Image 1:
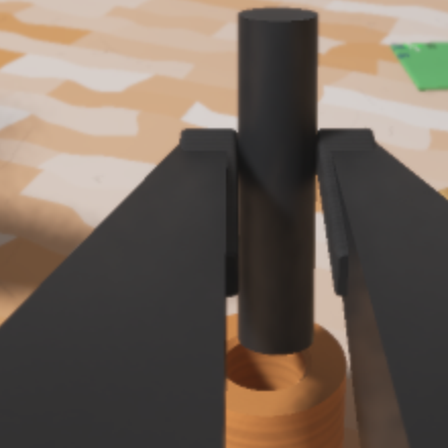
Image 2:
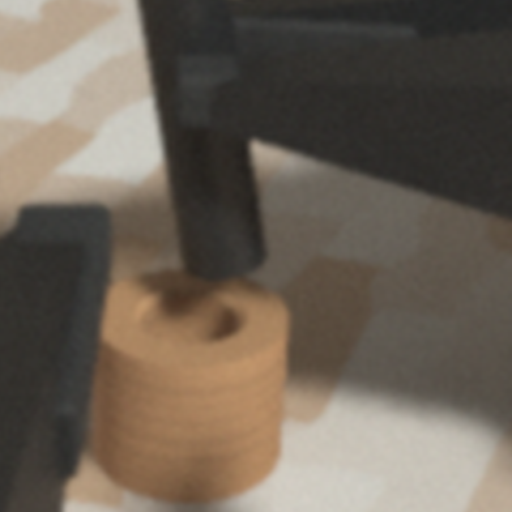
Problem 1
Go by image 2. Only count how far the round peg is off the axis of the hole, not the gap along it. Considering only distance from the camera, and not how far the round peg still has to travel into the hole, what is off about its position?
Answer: It is too far from the camera
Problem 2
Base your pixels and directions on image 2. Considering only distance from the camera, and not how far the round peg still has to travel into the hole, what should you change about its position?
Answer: Move it closer to the camera
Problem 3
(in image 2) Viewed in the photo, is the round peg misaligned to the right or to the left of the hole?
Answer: Right
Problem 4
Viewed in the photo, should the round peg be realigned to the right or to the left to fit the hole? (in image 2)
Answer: Left
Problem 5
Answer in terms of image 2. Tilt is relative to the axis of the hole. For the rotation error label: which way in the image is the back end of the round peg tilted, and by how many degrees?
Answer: Left, 9.9°
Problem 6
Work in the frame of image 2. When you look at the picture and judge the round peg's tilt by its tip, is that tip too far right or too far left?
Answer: The tip is too far right.
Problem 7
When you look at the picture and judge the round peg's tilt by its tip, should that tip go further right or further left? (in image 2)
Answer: The tip should go further left.
